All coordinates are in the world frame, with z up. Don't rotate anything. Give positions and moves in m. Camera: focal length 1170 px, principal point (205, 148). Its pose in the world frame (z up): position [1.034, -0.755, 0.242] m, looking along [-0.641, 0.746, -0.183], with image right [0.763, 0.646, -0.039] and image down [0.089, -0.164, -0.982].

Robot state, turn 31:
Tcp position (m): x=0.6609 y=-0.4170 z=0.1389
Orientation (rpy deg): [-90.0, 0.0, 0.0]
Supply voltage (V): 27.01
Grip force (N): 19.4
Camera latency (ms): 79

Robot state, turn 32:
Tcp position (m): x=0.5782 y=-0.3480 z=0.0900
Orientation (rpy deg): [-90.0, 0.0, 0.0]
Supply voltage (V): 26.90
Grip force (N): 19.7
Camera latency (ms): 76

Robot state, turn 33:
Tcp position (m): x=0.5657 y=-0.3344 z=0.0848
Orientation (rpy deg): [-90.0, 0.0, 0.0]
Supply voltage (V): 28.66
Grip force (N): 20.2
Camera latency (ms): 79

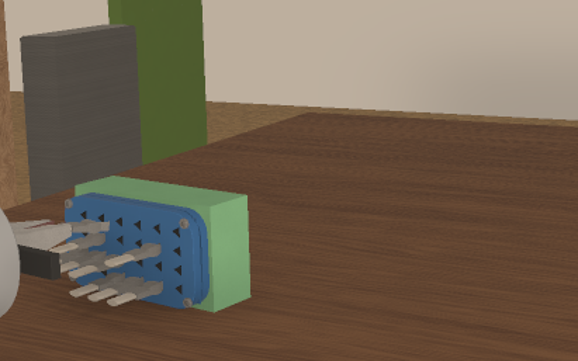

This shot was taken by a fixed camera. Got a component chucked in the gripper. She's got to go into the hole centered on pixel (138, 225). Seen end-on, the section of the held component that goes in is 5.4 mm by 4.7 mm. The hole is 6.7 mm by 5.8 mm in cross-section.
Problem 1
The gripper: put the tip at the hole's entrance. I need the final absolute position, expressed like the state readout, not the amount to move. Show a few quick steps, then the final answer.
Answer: Now at x=0.5657 y=-0.3344 z=0.0848
Move by x=-0.0031 y=0.0286 z=-0.0065
x: 0.5657 - 0.0031 = 0.5626
y: -0.3344 + 0.0286 = -0.3058
z: 0.0848 - 0.0065 = 0.0783
So: x=0.5626 y=-0.3058 z=0.0783

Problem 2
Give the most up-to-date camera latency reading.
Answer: 79 ms

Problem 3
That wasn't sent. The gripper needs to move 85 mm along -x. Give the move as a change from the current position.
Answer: x=-0.0850 y=0.0000 z=0.0000
